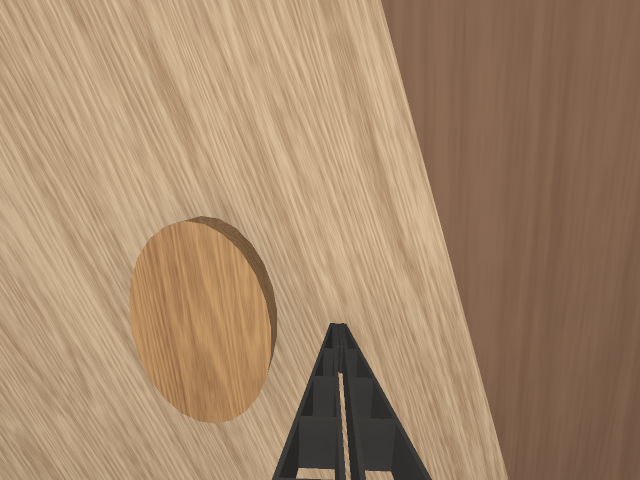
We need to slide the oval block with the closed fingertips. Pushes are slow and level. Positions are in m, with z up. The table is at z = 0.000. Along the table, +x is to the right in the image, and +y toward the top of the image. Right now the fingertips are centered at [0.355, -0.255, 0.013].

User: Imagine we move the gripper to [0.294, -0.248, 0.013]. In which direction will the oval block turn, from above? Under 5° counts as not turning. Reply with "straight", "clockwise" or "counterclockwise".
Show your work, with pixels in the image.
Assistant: The push goes from [337, 335] to [238, 324].
In the image, it goes mostly left.
The center of mass is at [208, 321].
The push's line passes through the center of mass.
Pushing left, through the center of mass, slides it with almost no turn.
Answer: straight

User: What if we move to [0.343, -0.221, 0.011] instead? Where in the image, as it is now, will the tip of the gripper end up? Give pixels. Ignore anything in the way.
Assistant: [318, 281]

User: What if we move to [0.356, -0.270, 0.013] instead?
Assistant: [338, 356]

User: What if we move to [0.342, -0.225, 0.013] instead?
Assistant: [317, 289]

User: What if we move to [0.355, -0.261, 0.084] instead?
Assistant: [345, 453]

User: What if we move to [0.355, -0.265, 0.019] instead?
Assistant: [337, 355]
